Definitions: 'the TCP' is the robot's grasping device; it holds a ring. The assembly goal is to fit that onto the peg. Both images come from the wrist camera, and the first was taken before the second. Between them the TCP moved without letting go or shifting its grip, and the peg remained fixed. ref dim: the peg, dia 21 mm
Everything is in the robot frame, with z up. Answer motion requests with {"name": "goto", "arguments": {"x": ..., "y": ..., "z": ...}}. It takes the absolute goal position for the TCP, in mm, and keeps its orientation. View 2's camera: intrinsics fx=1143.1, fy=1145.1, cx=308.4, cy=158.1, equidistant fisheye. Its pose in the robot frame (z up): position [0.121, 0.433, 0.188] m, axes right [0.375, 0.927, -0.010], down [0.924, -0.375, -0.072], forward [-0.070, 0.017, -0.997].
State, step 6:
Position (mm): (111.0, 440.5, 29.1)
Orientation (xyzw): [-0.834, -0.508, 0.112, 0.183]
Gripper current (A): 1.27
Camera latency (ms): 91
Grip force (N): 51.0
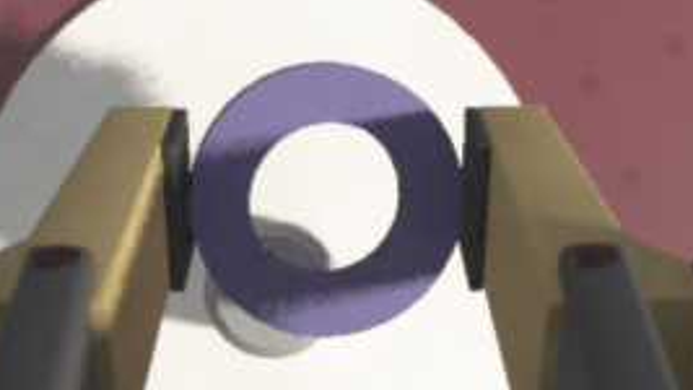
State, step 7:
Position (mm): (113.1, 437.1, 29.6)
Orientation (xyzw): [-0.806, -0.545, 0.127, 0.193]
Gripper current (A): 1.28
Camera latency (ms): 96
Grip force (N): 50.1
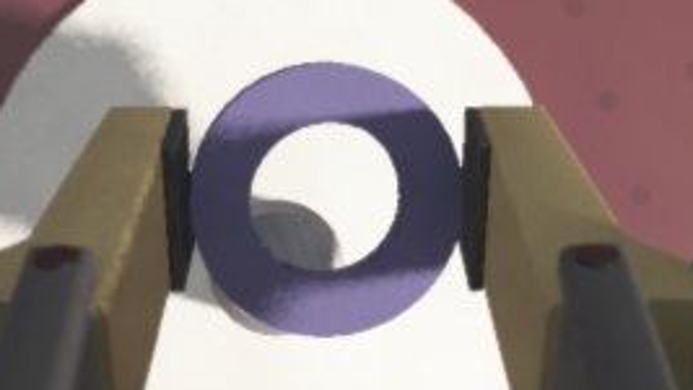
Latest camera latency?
96 ms
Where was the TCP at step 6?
(111.0, 440.5, 29.1)
